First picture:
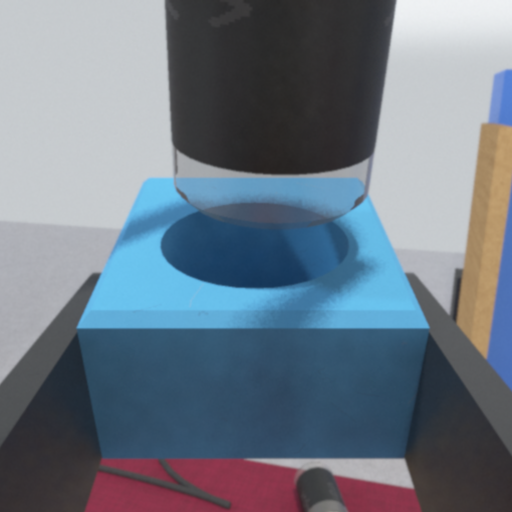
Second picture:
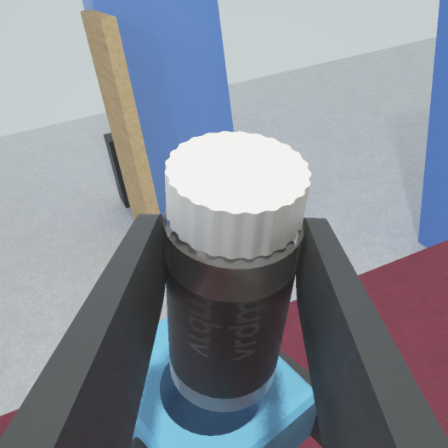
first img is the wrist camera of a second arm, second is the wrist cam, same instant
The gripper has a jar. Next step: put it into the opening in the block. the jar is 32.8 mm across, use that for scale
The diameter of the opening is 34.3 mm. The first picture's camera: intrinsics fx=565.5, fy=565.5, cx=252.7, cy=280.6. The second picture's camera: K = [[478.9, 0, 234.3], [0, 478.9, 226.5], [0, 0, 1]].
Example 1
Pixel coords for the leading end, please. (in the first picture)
[270, 191]

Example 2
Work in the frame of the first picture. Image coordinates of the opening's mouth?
[254, 239]

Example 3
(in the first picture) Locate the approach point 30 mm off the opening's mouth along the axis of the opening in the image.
[254, 67]

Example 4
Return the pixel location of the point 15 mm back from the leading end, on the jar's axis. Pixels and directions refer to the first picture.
[274, 102]

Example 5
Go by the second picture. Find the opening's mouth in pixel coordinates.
[212, 384]

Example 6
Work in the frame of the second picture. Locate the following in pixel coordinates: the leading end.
[222, 366]

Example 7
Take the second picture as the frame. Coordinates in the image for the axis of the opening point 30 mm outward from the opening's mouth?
[212, 328]

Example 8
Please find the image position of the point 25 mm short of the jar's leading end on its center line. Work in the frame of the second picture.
[226, 315]

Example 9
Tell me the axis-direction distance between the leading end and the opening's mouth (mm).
10.0

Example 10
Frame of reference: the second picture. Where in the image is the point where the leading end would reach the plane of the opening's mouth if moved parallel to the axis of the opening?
[222, 383]

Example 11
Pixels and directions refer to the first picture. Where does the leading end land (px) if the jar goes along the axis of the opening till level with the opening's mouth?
[269, 243]

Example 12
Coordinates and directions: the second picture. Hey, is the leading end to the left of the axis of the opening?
No

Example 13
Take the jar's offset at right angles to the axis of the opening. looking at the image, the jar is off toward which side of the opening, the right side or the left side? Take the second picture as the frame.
the right side

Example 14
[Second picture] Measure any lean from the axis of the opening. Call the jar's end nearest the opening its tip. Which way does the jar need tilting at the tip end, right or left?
Right

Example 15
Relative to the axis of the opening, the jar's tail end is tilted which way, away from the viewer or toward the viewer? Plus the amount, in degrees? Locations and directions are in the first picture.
1° toward

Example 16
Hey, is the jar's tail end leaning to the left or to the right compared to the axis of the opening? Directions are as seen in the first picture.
Right

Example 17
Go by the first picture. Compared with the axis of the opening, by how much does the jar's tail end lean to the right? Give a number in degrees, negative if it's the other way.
2

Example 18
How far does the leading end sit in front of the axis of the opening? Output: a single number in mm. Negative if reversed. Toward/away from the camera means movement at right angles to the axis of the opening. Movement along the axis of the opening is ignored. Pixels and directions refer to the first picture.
1.7
